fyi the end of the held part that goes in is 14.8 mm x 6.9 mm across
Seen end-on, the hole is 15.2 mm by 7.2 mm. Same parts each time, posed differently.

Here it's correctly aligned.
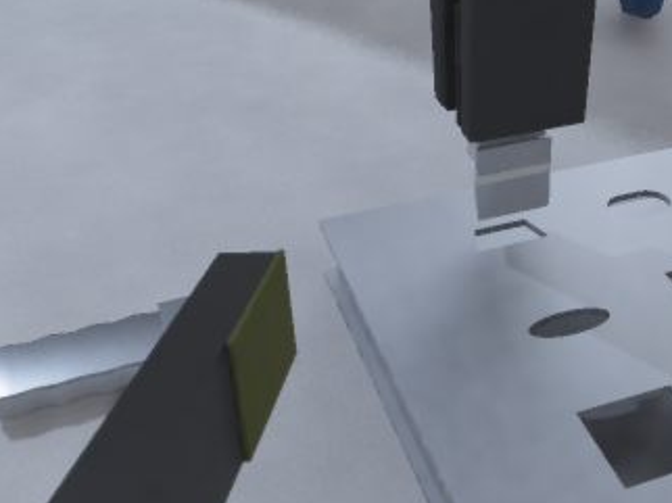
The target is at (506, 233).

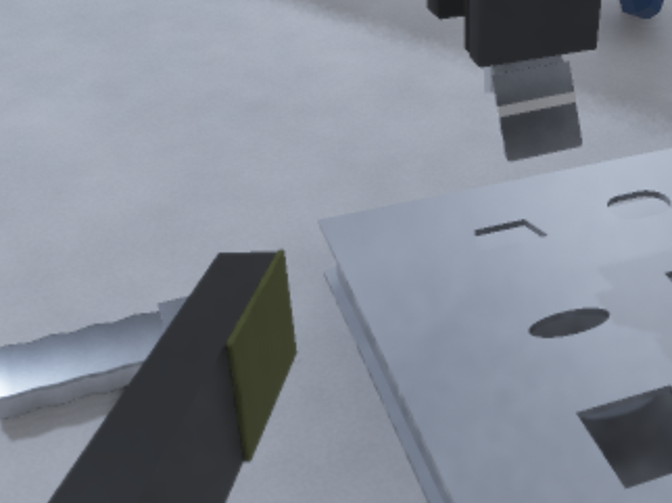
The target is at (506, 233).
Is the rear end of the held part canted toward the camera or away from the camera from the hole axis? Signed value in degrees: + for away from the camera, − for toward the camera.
23.4
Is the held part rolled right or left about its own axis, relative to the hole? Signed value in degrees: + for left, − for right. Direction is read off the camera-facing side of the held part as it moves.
0.0
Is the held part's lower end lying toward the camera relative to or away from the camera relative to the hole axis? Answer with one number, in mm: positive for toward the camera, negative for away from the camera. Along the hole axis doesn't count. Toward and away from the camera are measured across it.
6.5
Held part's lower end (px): (538, 153)
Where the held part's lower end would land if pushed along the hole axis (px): (535, 253)
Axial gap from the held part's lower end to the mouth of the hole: 22.4 mm

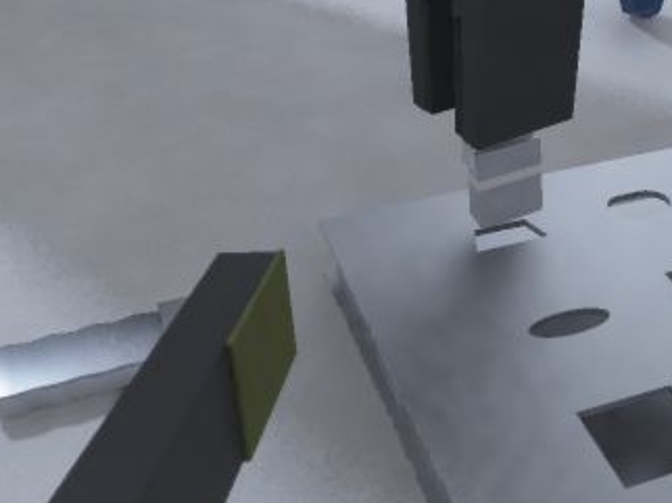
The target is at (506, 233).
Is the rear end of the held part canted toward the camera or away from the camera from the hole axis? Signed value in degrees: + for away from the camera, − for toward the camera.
8.9
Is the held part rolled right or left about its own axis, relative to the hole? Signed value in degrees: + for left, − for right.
-12.8
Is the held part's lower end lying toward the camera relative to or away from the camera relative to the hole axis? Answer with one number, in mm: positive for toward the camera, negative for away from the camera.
-2.5
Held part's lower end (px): (502, 214)
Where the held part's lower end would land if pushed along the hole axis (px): (502, 226)
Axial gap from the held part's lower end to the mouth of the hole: 3.0 mm

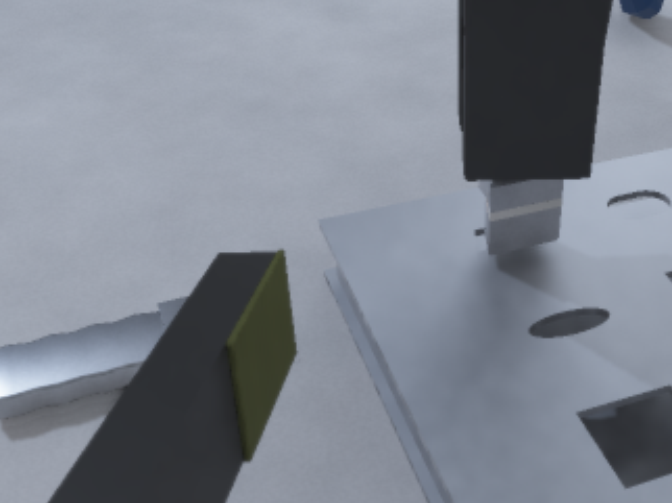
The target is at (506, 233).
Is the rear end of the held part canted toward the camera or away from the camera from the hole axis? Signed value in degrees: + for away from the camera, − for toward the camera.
-0.9
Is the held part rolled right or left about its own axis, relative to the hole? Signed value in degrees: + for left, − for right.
-1.6
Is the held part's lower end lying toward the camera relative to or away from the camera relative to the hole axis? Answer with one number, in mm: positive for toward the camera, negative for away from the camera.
4.2
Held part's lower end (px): (516, 238)
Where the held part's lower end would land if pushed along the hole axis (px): (516, 246)
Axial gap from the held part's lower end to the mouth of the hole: 1.8 mm

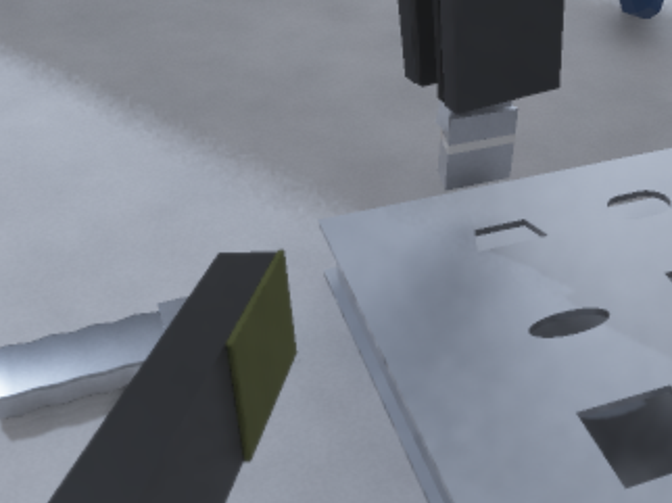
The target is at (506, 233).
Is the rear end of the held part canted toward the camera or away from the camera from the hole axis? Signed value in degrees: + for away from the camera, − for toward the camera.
2.3
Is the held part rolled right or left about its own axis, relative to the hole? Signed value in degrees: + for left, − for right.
-9.0
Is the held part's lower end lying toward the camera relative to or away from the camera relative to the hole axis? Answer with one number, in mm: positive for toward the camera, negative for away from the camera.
-7.8
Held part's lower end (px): (469, 176)
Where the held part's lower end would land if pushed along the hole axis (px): (469, 211)
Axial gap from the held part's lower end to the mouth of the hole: 8.4 mm

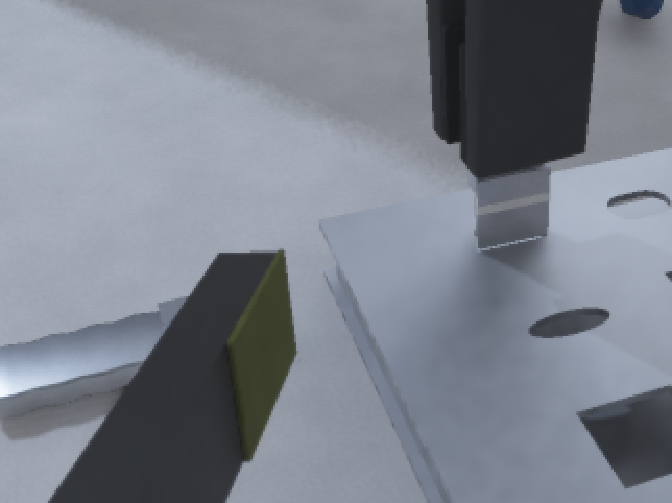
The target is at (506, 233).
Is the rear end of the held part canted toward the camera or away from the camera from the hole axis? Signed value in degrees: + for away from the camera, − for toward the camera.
0.0
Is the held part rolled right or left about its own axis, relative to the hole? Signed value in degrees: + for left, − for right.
0.0
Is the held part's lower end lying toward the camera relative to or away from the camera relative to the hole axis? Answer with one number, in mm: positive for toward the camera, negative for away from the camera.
0.0
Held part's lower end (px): (506, 233)
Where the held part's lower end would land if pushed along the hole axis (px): (506, 233)
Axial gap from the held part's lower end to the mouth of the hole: 0.2 mm

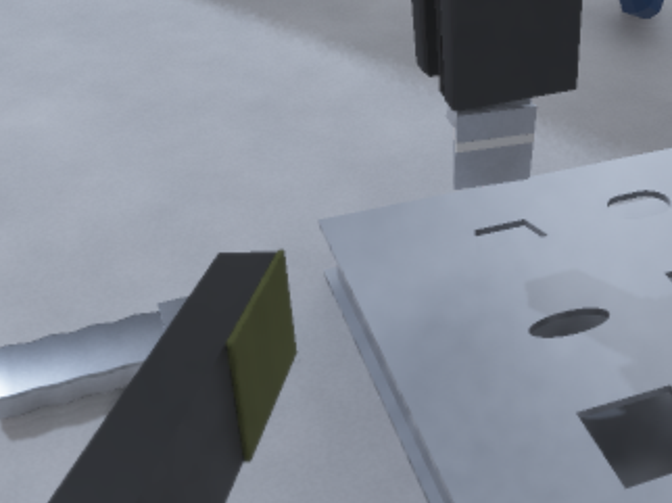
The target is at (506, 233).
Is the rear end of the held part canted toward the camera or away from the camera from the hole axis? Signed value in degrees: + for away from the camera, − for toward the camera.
-1.3
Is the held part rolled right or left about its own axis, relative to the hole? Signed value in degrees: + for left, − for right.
0.6
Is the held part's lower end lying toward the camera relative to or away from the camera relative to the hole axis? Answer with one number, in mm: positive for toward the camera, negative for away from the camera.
5.8
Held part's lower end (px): (485, 175)
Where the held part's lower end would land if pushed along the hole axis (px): (485, 250)
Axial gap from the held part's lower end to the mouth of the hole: 17.1 mm
